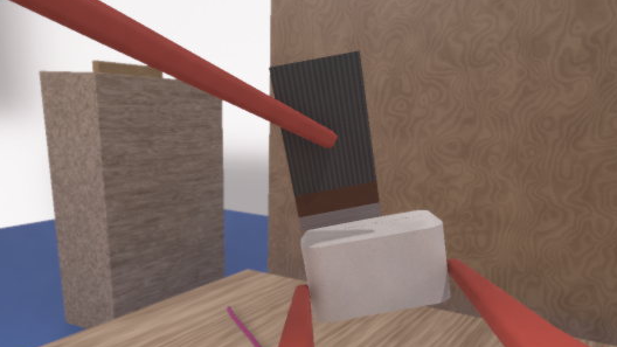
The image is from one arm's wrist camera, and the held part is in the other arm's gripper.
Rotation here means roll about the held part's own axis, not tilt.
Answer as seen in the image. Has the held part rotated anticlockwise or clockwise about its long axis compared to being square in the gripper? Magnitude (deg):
clockwise, 0.1 degrees
